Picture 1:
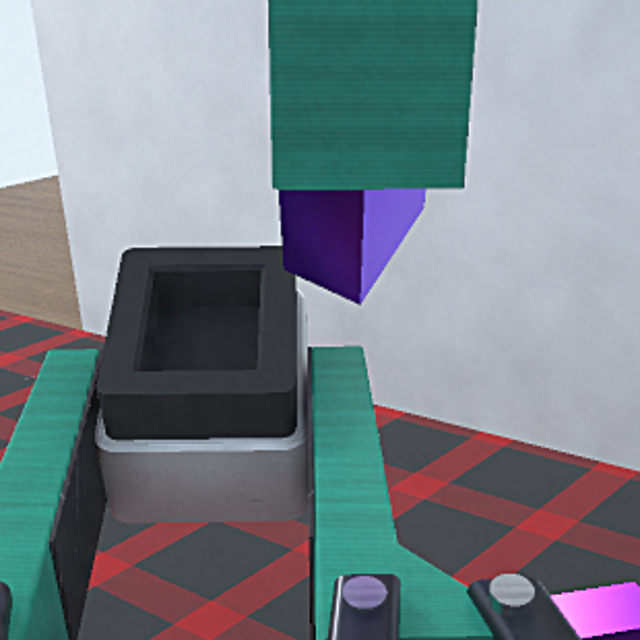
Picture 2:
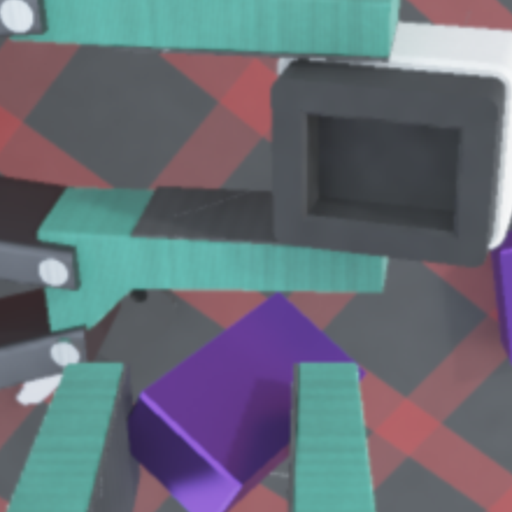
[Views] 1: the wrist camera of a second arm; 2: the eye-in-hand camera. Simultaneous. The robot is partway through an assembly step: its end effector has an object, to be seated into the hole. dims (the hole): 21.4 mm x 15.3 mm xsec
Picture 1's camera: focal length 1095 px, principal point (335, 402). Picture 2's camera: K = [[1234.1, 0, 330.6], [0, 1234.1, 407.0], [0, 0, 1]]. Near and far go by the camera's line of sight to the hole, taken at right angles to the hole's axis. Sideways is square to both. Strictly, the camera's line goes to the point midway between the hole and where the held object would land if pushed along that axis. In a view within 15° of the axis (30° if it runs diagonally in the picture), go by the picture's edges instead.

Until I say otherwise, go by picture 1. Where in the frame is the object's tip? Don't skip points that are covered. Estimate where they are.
(354, 240)
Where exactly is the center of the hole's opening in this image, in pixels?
(202, 314)
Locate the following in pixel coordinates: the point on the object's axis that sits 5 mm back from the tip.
(355, 214)
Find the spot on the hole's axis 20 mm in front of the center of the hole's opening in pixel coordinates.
(190, 189)
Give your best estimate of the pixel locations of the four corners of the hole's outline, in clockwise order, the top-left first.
(154, 267), (260, 266), (256, 366), (138, 367)
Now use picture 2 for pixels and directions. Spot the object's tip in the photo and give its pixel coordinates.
(308, 353)
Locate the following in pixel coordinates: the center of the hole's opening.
(379, 175)
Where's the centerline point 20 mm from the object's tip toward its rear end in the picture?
(224, 422)
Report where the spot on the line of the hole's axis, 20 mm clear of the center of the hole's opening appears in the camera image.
(346, 239)
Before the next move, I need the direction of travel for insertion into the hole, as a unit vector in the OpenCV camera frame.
[0.25, -0.55, 0.80]
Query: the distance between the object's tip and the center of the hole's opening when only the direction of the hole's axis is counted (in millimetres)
16
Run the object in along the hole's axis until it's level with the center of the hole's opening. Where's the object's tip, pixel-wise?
(336, 296)
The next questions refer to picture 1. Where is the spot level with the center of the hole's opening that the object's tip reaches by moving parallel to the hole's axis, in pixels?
(352, 342)
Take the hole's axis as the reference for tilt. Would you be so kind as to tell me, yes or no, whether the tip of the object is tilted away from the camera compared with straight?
Yes
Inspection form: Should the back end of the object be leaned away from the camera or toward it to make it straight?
The back end should be leaned 17° away from the camera.
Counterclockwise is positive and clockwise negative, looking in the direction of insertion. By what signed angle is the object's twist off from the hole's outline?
-30°
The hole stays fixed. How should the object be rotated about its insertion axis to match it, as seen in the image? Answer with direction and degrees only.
counterclockwise 30 degrees
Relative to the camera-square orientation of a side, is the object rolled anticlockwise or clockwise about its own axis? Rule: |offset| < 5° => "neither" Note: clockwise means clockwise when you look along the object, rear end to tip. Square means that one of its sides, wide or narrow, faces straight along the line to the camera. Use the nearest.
Clockwise
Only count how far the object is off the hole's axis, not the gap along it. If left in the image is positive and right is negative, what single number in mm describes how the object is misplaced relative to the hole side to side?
-20 mm
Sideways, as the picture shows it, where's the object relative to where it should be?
Too far right
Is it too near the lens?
Yes
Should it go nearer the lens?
No
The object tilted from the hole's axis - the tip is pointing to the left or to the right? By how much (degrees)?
1° right
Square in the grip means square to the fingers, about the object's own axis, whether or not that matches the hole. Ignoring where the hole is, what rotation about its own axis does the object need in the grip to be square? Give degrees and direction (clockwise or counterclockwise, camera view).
31° counterclockwise
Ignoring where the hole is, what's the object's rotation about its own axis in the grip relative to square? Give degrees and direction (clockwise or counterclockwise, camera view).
31° clockwise
